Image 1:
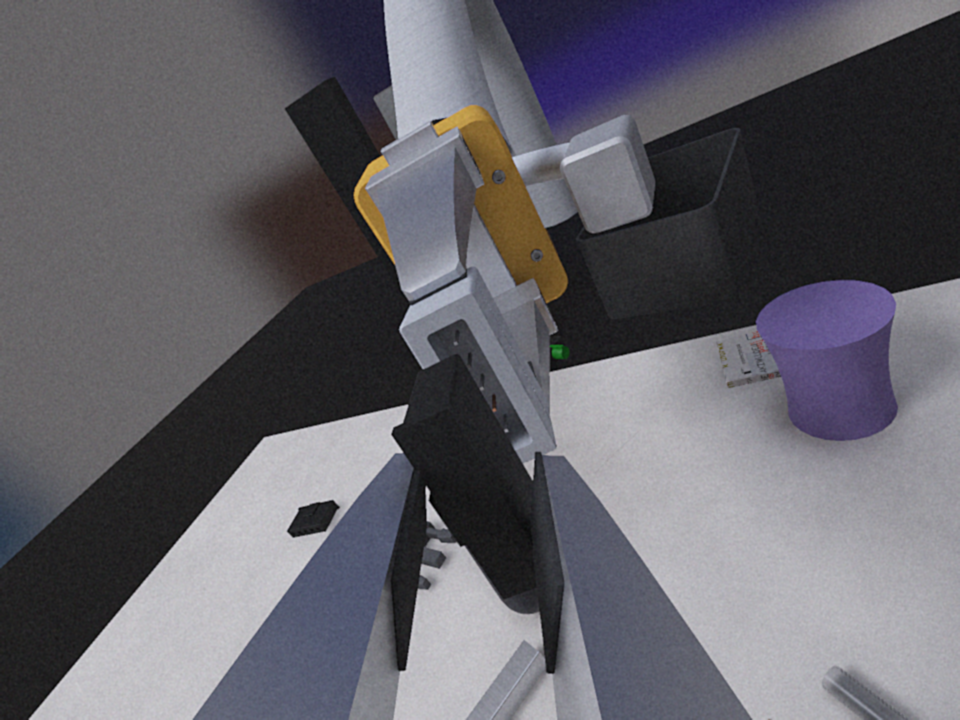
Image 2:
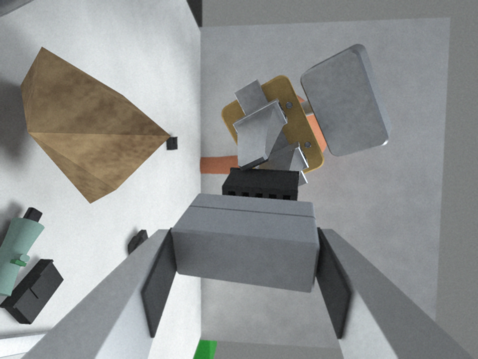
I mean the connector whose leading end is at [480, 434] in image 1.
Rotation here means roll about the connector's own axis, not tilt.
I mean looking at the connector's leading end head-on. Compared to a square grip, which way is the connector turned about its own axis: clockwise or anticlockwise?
clockwise
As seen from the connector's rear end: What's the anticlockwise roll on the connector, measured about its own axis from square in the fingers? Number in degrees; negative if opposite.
28
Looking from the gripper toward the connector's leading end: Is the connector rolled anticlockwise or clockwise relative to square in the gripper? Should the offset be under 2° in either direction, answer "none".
anticlockwise
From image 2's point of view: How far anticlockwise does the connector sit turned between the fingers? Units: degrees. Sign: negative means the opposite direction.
-28
